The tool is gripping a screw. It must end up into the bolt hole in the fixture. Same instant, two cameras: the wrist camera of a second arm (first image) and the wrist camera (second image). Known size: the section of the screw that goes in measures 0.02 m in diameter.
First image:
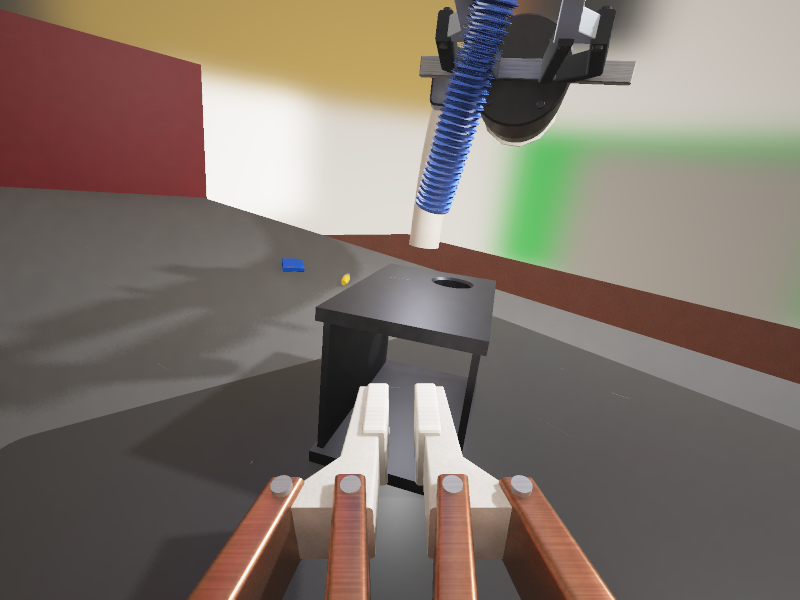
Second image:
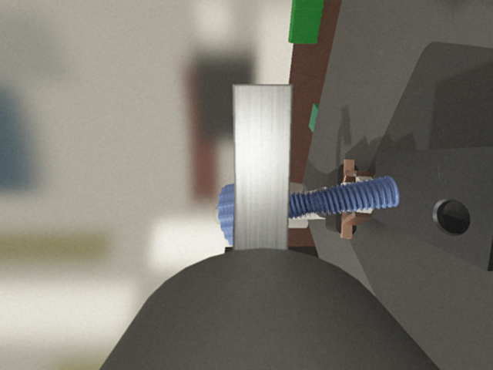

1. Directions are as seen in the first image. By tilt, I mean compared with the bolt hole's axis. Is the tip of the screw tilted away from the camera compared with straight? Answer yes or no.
yes

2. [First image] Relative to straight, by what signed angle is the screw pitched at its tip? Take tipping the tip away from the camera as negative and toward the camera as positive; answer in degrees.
-18°

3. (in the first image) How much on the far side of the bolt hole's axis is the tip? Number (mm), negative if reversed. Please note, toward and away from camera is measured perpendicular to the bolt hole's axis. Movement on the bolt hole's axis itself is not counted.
+3.8

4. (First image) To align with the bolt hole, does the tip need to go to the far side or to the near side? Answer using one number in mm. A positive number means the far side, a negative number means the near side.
-3.8

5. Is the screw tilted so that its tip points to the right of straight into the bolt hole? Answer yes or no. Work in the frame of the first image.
no

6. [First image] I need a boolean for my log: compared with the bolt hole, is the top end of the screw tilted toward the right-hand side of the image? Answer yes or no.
yes
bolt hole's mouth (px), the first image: [452, 282]
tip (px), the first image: [432, 206]
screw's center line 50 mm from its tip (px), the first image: [462, 107]
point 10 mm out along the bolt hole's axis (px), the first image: [455, 265]
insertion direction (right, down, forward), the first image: [-0.11, 0.95, 0.30]
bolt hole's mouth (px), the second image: [449, 216]
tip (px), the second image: [392, 190]
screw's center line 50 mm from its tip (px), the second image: [310, 203]
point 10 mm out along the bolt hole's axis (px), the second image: [434, 216]
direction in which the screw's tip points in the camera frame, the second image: [0.93, -0.18, -0.31]
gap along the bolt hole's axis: 39.4 mm
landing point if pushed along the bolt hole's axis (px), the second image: [455, 190]
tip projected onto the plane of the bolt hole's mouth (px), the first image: [423, 276]

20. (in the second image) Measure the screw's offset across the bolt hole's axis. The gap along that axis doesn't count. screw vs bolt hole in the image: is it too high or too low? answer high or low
high

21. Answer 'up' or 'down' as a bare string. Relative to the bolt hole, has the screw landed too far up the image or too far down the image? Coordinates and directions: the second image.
up
